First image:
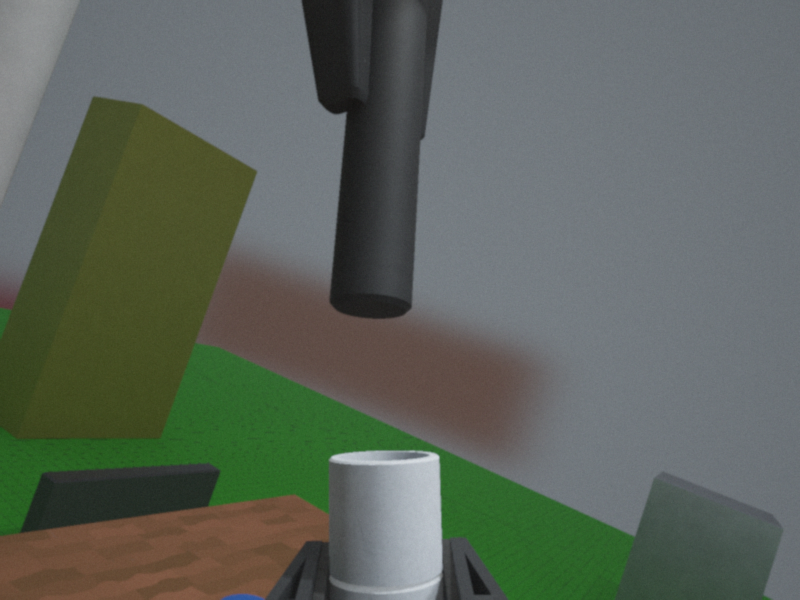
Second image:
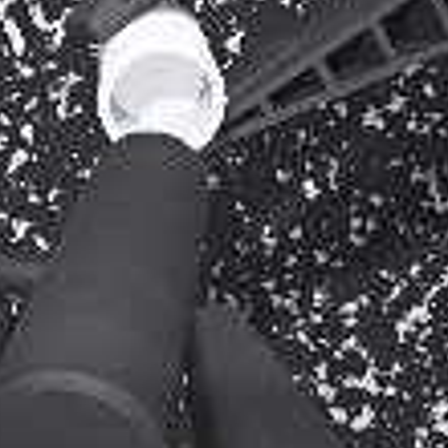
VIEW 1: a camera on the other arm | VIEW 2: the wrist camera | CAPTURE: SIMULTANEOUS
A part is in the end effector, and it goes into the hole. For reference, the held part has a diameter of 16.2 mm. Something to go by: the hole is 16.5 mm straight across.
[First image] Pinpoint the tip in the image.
[370, 310]

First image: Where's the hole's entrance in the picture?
[384, 455]

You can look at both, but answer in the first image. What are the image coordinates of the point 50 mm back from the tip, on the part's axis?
[385, 88]

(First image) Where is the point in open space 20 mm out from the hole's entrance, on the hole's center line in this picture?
[382, 345]

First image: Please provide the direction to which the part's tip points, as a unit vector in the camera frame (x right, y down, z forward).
[-0.06, 0.96, -0.27]

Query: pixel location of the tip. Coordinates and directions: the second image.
[150, 186]

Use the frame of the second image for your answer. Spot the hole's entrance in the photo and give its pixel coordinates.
[161, 102]

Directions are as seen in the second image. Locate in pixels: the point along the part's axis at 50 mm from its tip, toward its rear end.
[99, 353]

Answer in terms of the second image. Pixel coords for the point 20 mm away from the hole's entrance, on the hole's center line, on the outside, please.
[169, 138]

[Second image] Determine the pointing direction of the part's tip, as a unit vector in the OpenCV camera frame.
[0.14, -0.41, 0.90]

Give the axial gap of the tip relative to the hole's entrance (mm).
27 mm

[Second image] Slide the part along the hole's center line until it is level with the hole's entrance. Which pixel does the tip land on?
[143, 130]

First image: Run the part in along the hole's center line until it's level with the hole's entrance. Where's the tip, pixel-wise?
[372, 453]

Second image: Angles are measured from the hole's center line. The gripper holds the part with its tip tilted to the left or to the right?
The tip is tilted to the right.

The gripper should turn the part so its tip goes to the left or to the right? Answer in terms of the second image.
So the tip goes to the left.

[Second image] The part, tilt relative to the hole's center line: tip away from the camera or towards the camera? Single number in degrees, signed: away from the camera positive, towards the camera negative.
1.7

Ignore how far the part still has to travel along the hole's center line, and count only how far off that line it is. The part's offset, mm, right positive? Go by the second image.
-3 mm

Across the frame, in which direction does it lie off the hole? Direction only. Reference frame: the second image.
left

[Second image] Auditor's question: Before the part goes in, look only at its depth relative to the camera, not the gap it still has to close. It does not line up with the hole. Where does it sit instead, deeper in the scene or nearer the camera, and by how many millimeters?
Deeper in the scene, 4 mm

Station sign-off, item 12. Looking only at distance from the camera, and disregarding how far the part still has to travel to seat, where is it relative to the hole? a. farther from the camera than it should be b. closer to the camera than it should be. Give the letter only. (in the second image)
a
